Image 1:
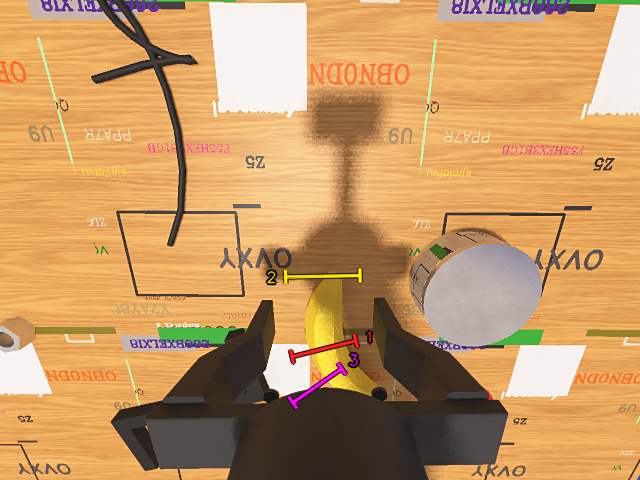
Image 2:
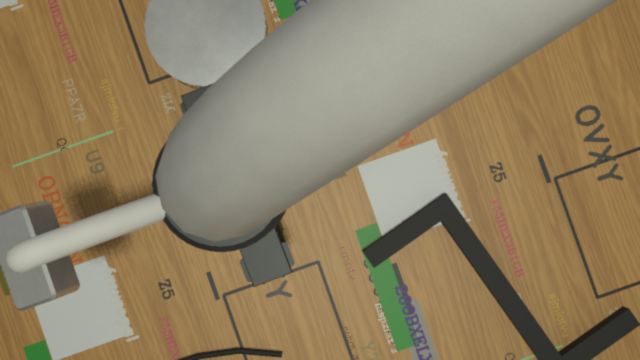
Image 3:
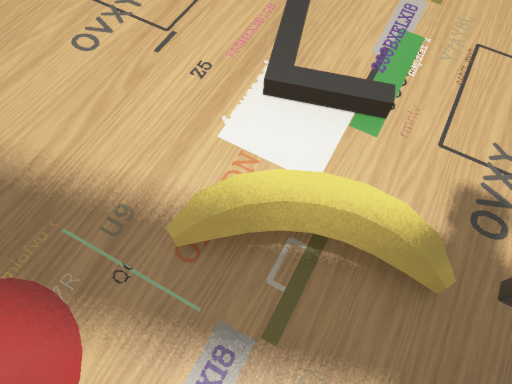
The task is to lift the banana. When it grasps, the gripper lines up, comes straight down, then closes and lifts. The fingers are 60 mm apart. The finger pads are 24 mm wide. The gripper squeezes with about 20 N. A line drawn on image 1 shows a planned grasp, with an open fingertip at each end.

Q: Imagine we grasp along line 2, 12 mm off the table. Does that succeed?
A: No
